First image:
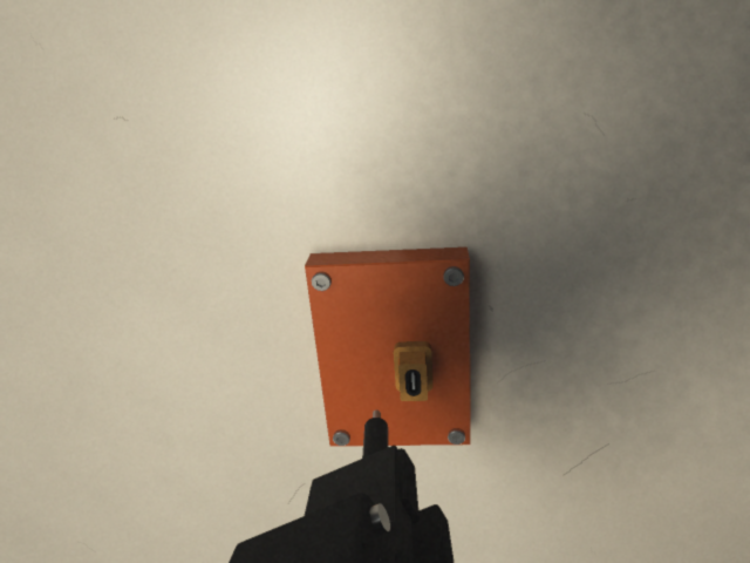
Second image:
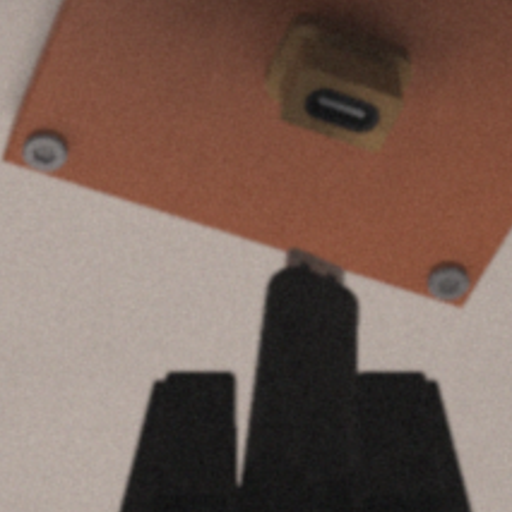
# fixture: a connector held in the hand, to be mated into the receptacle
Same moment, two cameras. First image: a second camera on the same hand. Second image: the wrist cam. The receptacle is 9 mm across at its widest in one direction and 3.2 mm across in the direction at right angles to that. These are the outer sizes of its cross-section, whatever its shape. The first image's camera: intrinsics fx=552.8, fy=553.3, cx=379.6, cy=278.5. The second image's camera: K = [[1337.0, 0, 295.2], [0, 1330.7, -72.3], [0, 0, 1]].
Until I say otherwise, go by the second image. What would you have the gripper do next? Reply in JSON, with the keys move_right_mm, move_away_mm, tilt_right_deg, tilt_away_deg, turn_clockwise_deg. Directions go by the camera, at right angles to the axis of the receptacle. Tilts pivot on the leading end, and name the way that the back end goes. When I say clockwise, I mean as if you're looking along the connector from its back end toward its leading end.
{"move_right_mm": 5.4, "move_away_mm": -9.8, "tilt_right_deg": 5, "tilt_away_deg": 6, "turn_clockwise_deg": -2}

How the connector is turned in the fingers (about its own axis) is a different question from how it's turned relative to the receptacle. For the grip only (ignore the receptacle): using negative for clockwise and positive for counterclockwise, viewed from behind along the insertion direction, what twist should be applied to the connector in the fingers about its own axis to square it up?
25°
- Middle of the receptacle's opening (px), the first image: (413, 382)
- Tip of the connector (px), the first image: (377, 421)
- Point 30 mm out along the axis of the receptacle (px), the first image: (412, 442)
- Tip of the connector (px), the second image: (315, 263)
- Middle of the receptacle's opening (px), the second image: (342, 110)
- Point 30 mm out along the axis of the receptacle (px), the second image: (357, 250)
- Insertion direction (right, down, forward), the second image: [-0.03, -0.44, 0.90]
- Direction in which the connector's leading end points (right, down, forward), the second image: [0.06, -0.34, 0.94]
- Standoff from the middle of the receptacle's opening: 0.020 m
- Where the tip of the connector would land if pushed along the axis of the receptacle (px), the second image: (309, 170)
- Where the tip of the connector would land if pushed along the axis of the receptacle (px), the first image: (381, 383)

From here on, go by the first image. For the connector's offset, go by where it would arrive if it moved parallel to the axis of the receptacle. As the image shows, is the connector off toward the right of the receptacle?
No
